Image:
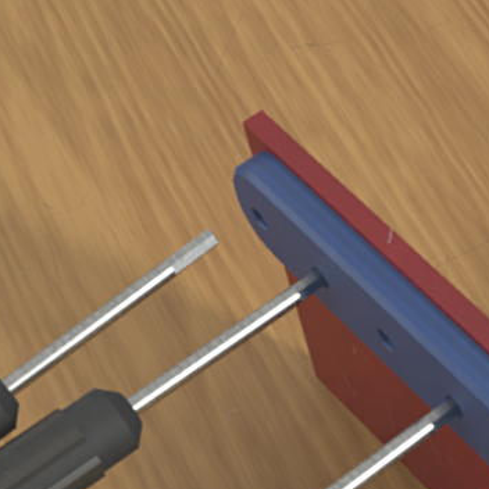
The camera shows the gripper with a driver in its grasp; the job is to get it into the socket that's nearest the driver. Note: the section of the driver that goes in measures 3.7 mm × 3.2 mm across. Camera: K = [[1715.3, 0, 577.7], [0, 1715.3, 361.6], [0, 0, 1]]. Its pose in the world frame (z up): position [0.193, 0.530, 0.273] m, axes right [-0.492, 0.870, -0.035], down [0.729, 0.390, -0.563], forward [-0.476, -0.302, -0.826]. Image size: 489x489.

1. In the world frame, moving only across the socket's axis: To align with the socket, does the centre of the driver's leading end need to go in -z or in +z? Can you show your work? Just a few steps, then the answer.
Move down in the image ≈ 1.9 mm, along [0.25, 0.74, -0.62]
Move away from the camera ≈ 2.4 mm, along [-0.20, -0.59, -0.78]
z: 1.9 × -0.62 + 2.4 × -0.78 = -3.0 mm
Final answer: -z

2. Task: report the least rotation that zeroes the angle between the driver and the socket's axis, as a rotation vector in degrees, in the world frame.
[-1, -2, -2]

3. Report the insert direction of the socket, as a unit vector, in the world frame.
[-0.95, 0.32, 0.00]

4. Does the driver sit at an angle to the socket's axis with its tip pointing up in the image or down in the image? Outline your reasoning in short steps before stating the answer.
Tip at (213, 236)
30 mm back along its center line: (80, 334)
If it were straight, that would be at (75, 327)
The difference has a component of 8.8 px down in the image
At about 5.72 px/mm, that's 8.8 / 5.72 = 1.5 mm
Its back end leans asin(1.5 / 30) = 3° that way, so its tip points up in the image
Final answer: Up

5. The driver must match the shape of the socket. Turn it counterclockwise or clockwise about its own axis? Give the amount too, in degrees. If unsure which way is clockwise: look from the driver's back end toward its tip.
Unclear from this view: probably between 16° clockwise and 16° counterclockwise. A closer look or another angle would help.
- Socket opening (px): (259, 218)
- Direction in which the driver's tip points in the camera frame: [0.72, -0.61, 0.33]
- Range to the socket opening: 32.8 cm
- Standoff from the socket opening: 9.6 mm
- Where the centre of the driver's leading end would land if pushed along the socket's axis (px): (255, 208)
